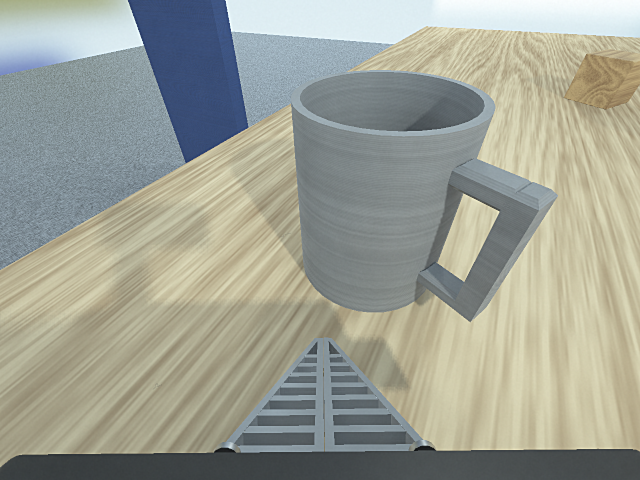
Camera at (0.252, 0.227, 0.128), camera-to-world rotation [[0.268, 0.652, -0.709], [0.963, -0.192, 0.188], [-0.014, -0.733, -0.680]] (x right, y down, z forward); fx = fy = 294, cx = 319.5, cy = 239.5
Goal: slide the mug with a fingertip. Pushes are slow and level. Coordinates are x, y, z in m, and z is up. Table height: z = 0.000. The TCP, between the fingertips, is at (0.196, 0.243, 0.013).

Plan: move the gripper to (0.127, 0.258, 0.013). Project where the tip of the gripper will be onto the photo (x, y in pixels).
(316, 234)

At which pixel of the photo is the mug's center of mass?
(382, 210)

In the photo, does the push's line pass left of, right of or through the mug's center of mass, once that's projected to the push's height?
Left of it

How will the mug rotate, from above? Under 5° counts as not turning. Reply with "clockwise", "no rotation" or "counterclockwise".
clockwise

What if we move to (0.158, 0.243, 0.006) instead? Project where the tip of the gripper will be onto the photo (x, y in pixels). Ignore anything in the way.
(303, 289)

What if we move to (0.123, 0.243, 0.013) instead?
(289, 235)
